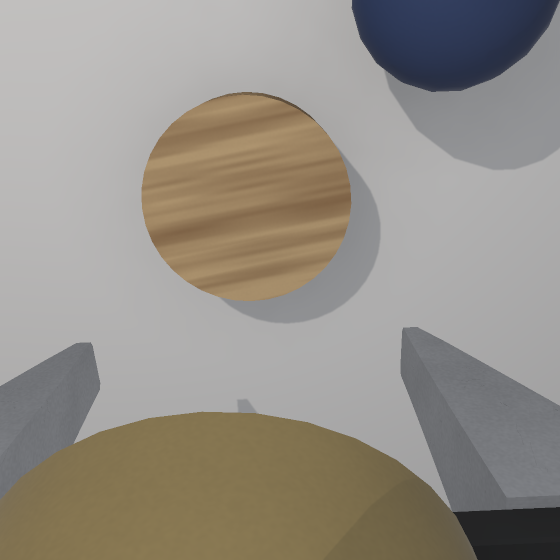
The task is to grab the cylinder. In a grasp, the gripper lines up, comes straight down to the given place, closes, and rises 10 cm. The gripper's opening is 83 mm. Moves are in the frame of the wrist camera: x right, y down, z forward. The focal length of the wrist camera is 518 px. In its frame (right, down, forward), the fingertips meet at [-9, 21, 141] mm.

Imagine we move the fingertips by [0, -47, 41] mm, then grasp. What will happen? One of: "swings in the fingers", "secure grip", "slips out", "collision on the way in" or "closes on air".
secure grip

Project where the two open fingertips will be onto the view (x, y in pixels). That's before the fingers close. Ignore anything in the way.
[136, 212] and [372, 201]

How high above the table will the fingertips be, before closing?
10 mm

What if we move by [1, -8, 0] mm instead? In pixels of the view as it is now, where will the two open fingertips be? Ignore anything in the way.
[98, 335] and [403, 321]
